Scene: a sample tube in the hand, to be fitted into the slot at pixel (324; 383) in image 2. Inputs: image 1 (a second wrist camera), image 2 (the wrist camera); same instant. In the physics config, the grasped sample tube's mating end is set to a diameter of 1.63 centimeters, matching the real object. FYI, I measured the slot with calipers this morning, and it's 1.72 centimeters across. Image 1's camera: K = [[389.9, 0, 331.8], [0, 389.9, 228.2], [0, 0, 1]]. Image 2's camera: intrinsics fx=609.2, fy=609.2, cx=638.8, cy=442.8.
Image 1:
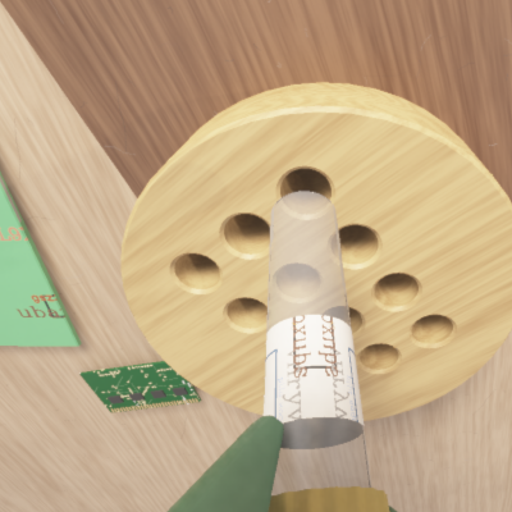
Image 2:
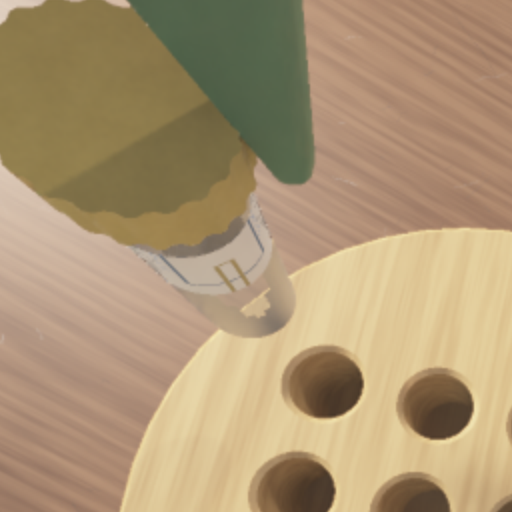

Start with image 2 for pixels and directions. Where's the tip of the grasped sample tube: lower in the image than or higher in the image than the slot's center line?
Higher
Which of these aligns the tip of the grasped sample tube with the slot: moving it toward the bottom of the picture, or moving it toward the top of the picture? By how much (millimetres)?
8.5 mm down
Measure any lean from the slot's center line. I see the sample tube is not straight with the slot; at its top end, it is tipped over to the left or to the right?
It is tipped to the right.
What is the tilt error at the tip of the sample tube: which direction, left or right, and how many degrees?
Left, 14°
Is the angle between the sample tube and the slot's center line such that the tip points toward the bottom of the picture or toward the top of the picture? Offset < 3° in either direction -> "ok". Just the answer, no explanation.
Up
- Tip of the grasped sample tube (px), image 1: (303, 213)
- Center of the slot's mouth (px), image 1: (305, 194)
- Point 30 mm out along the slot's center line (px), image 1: (298, 244)
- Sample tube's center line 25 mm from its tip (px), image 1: (307, 297)
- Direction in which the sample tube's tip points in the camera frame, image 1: [-0.08, -0.72, 0.69]
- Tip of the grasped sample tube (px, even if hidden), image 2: (249, 298)
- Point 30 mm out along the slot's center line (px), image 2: (275, 341)
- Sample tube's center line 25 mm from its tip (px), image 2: (220, 258)
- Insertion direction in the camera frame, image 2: [-0.17, 0.18, 0.97]
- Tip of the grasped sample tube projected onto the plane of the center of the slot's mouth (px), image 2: (305, 349)
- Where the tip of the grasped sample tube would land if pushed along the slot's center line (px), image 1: (310, 166)
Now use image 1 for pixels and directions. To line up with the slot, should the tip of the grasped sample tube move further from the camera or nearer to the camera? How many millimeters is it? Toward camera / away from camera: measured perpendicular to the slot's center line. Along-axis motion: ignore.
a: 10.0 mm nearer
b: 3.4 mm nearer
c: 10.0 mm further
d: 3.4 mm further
c
